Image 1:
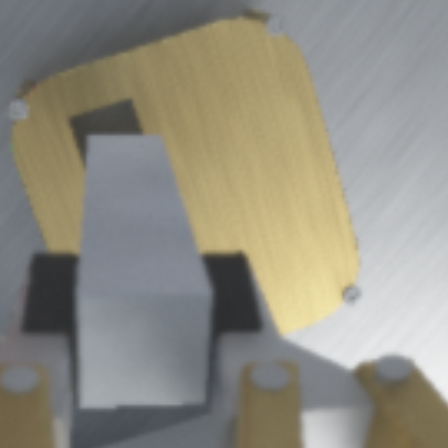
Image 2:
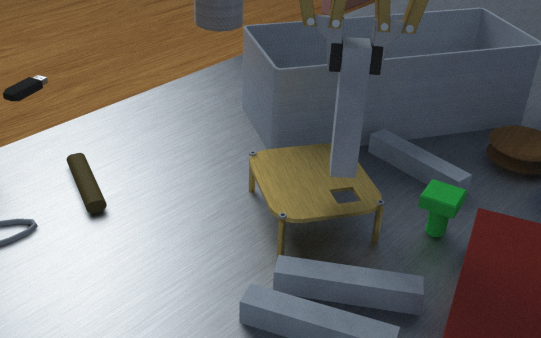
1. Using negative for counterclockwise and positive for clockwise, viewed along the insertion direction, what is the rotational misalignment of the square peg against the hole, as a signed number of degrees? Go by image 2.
+18°

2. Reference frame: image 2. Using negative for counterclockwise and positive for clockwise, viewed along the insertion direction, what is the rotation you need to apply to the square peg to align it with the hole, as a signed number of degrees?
-18°

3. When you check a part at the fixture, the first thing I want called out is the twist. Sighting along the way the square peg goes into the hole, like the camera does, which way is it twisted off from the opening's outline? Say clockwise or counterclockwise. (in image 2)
clockwise

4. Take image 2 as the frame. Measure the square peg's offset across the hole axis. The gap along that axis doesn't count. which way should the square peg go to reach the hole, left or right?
right

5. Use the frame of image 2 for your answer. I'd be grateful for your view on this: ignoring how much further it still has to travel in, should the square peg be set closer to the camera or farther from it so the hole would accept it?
closer

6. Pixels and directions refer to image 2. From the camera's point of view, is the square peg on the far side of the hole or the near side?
The far side
